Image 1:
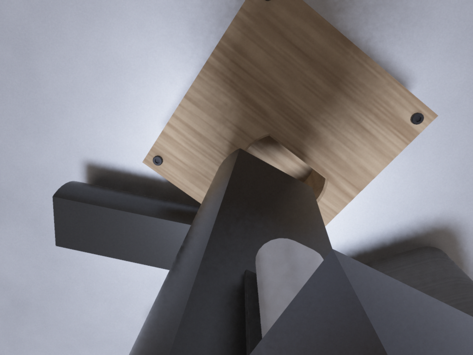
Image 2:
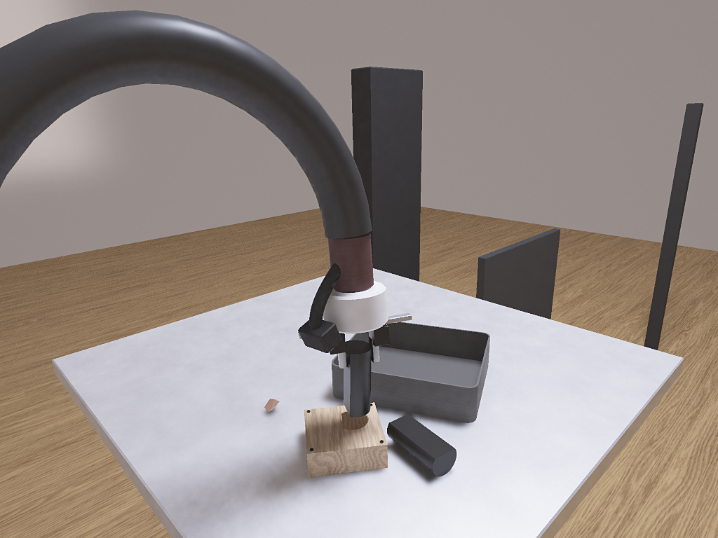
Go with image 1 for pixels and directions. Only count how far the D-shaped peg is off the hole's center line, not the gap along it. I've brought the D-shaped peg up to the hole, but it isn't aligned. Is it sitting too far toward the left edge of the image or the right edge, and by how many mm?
The left edge, 7.6 mm
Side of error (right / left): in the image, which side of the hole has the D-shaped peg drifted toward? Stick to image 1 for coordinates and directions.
Left
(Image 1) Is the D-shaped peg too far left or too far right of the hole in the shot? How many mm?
Left, 7.6 mm
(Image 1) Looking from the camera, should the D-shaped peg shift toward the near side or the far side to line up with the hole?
Far side
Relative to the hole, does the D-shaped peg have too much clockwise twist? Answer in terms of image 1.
No.
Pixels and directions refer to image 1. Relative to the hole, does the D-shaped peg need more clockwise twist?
Yes.
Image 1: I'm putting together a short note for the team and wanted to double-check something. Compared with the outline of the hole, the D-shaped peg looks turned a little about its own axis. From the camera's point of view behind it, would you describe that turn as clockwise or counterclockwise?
Counterclockwise
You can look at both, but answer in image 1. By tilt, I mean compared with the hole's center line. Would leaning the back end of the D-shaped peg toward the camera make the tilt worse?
No
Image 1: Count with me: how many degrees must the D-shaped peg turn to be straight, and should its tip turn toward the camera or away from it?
2 degrees, away from the camera.
